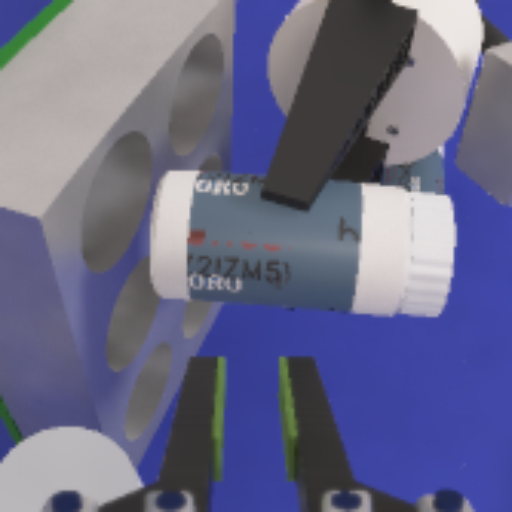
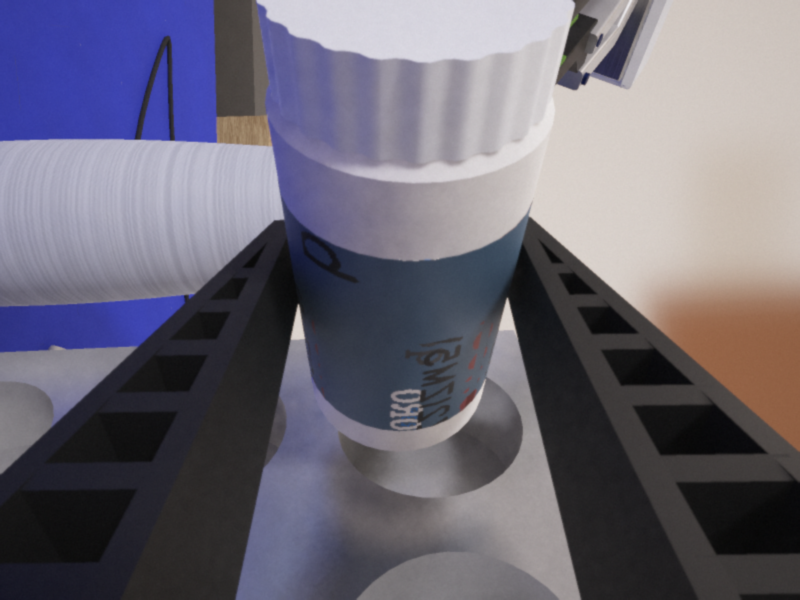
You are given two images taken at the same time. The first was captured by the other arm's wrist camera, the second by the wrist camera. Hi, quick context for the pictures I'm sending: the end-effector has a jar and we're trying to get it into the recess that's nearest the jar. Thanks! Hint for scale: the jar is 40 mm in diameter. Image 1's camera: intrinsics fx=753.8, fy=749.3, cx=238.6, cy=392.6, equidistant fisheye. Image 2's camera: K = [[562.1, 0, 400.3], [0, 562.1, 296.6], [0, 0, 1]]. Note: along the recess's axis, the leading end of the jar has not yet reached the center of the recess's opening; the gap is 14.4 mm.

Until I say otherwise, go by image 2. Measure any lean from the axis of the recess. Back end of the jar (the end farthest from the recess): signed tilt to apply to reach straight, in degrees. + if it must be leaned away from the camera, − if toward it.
16.3°
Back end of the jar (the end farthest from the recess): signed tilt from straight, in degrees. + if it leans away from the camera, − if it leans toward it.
-16.3°
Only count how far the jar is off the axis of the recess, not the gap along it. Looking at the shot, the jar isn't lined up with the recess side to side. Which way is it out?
Left
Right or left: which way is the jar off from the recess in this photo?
It's off to the left.
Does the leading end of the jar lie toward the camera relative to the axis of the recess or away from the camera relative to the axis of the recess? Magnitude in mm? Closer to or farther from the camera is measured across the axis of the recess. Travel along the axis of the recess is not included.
0 mm
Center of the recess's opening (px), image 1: [118, 202]
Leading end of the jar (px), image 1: [161, 233]
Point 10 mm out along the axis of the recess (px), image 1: [147, 211]
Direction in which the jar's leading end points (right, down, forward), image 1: [-0.99, -0.08, 0.06]
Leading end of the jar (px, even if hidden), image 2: [397, 376]
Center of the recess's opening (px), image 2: [429, 420]
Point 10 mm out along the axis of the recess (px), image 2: [430, 390]
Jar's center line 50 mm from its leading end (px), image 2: [405, 215]
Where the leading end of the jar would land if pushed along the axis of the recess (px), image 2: [398, 420]
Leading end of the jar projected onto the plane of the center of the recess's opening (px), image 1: [120, 221]
